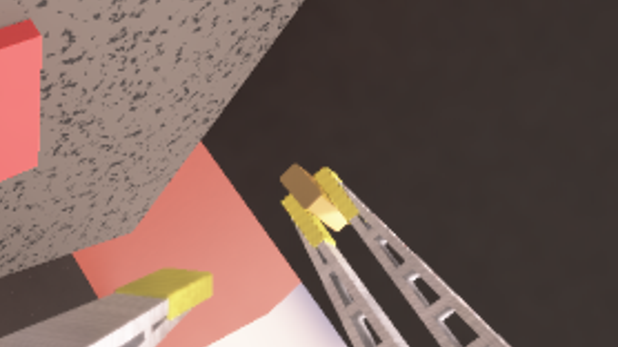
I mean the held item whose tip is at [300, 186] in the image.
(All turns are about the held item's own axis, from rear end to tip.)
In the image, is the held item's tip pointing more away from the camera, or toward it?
Toward
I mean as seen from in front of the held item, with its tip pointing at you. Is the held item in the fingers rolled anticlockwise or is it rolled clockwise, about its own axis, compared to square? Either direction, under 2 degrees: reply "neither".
Anticlockwise
